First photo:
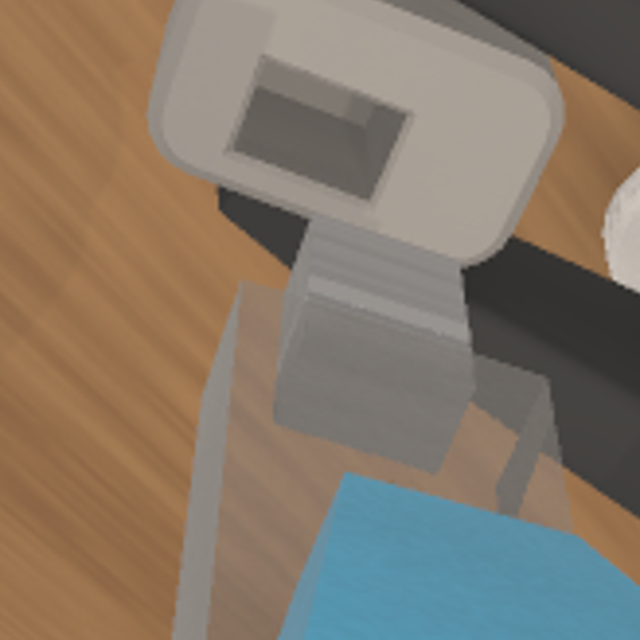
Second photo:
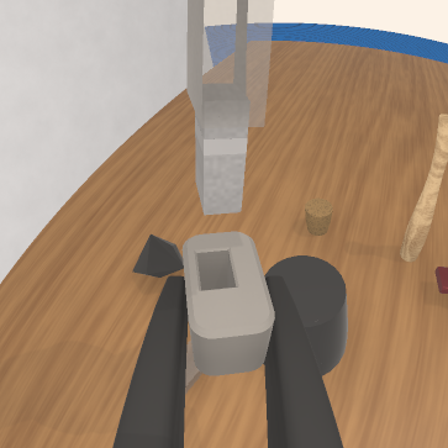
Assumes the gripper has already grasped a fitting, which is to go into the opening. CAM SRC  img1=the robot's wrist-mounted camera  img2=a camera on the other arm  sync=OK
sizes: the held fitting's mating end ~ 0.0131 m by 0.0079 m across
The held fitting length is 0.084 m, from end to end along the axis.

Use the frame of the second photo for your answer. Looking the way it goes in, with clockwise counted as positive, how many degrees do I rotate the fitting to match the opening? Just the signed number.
+3

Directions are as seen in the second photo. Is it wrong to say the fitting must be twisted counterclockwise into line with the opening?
Yes

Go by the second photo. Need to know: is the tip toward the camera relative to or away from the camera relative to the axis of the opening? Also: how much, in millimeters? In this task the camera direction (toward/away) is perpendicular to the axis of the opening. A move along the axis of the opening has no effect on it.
toward, 5 mm

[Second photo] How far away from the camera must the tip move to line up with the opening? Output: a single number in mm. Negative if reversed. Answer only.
5

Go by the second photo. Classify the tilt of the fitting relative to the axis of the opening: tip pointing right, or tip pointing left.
left

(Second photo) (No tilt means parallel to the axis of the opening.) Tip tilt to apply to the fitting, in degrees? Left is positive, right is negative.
-2°

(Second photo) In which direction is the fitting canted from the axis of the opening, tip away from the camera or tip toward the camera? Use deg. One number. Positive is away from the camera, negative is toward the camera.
-2

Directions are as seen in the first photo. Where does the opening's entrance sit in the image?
(319, 135)

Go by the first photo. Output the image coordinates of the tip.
(370, 274)

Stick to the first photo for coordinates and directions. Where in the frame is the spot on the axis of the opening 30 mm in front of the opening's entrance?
(318, 267)

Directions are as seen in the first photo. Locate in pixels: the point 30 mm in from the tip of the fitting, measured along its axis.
(374, 442)

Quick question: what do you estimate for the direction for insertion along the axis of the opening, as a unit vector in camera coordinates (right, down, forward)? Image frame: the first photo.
[0.01, -0.59, 0.81]

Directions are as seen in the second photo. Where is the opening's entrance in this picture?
(215, 267)

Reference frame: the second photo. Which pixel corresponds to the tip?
(217, 197)

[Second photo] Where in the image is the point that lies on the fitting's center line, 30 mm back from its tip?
(221, 62)

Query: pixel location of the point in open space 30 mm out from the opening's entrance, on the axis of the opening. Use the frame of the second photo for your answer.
(214, 178)

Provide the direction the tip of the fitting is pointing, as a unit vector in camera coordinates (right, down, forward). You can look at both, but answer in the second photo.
[-0.03, 0.65, 0.76]

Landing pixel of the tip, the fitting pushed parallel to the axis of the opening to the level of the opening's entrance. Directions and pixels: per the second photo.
(217, 279)

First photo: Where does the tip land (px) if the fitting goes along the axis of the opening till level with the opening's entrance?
(363, 151)
